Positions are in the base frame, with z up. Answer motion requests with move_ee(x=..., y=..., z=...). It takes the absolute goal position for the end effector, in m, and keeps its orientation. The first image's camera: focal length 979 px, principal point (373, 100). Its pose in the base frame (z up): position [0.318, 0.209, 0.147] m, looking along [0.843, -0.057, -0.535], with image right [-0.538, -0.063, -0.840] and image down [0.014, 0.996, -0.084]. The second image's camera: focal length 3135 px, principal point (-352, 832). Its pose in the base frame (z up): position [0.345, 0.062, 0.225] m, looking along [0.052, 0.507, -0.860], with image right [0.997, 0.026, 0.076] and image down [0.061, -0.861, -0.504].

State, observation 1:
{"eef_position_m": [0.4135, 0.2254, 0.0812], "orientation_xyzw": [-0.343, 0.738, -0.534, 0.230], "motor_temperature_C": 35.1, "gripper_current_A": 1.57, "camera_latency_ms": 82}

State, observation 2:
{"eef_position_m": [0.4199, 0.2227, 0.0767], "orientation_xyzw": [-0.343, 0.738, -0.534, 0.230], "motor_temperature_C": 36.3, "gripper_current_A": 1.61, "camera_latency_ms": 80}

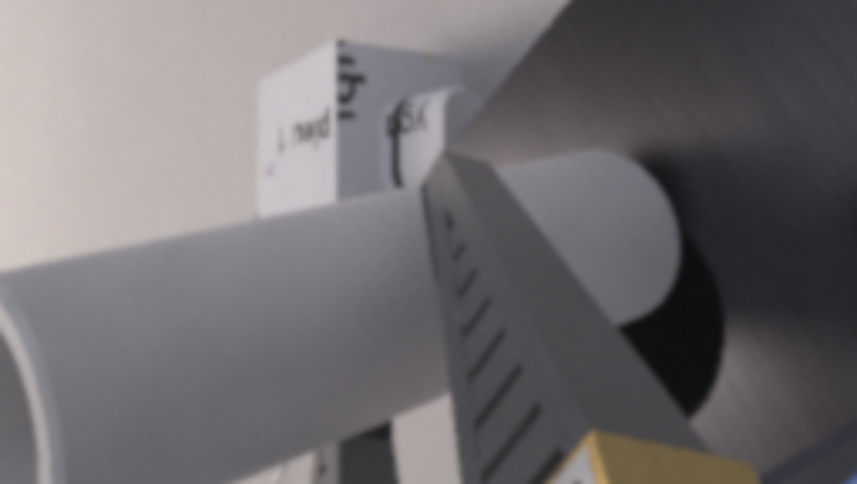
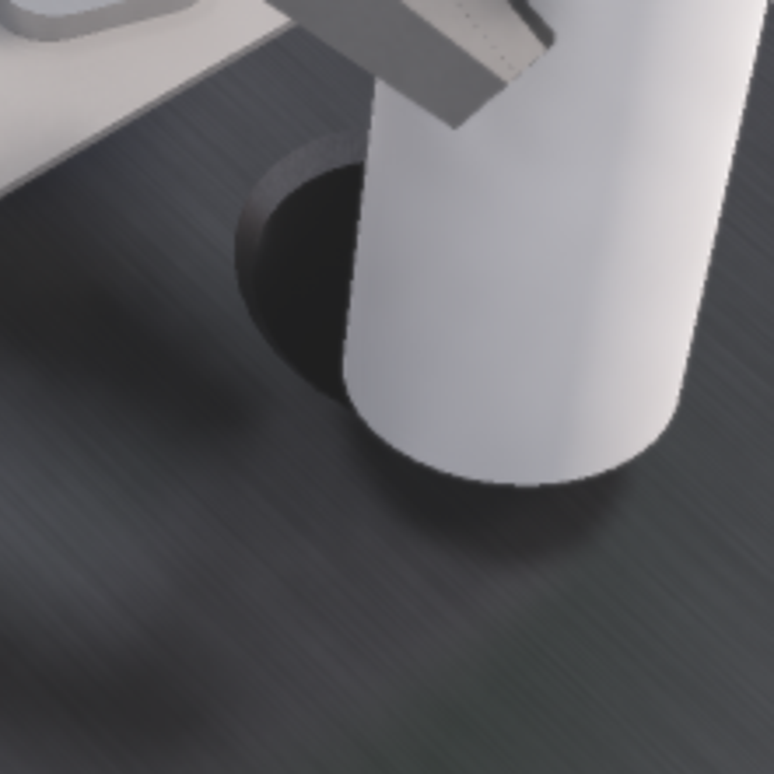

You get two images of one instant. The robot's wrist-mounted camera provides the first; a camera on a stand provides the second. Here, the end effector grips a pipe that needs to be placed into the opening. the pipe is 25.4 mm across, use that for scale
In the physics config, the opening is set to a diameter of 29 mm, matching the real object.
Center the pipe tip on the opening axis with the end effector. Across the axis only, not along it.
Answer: move_ee(x=0.4162, y=0.2345, z=0.0767)
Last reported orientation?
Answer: [-0.343, 0.738, -0.534, 0.230]
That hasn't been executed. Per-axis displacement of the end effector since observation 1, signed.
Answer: [0.0064, -0.0027, -0.0045]
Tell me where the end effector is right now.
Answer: [0.4199, 0.2227, 0.0767]
